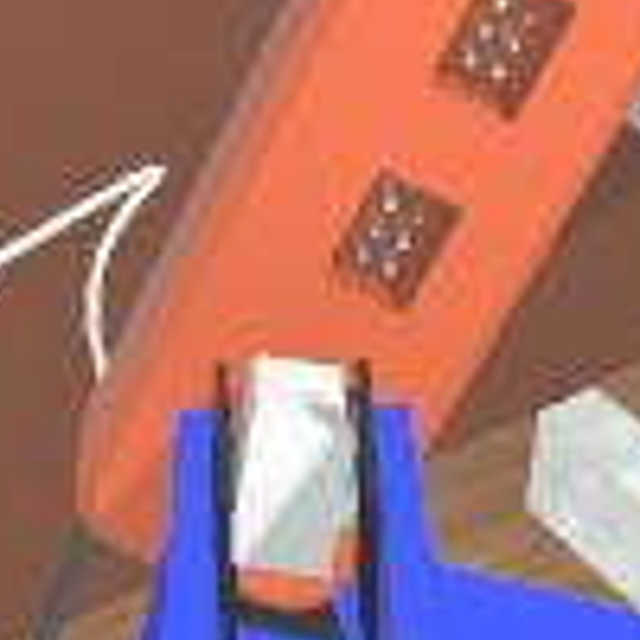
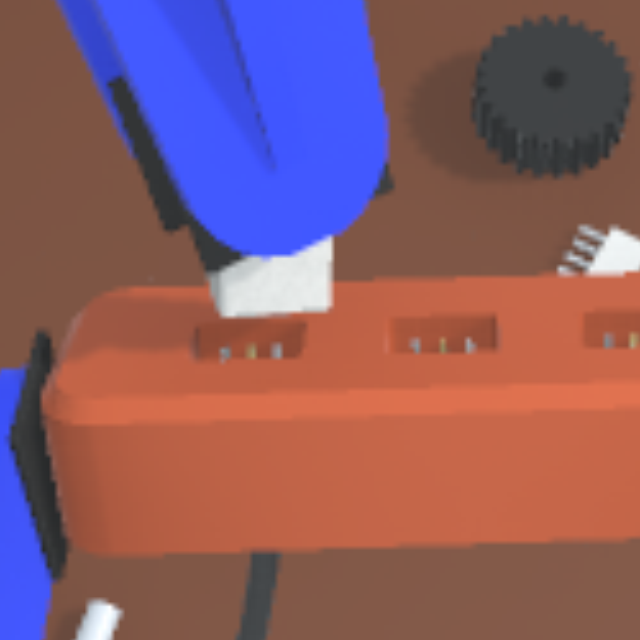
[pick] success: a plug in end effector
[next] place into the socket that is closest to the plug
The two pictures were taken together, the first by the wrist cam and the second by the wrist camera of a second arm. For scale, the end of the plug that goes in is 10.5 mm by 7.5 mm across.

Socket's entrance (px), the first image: (290, 426)
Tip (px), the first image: (287, 418)
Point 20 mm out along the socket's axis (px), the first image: (295, 549)
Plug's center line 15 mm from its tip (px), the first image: (290, 494)
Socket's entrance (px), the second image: (248, 339)
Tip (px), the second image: (269, 299)
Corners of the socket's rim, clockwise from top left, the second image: (196, 323), (307, 319), (302, 357), (186, 360)
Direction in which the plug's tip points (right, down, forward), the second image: [-0.06, 0.87, 0.48]
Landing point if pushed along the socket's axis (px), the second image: (272, 332)
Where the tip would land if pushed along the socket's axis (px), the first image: (286, 399)
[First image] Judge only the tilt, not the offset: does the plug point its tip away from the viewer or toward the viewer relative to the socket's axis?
Away
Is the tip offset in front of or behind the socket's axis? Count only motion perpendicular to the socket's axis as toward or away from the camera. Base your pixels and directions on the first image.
In front
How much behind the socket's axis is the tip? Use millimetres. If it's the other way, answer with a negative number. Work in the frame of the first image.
-2.6
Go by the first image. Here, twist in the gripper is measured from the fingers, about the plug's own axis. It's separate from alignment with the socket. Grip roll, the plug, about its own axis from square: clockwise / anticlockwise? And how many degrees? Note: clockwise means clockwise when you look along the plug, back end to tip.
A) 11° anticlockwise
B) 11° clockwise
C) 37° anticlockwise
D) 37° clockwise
B
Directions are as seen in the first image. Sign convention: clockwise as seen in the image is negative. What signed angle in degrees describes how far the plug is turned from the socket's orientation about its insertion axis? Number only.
16
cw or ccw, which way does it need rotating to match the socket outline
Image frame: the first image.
cw
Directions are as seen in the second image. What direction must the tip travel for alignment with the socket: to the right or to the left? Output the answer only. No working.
Left
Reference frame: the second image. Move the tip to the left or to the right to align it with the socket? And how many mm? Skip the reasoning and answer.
Left, 2.4 mm
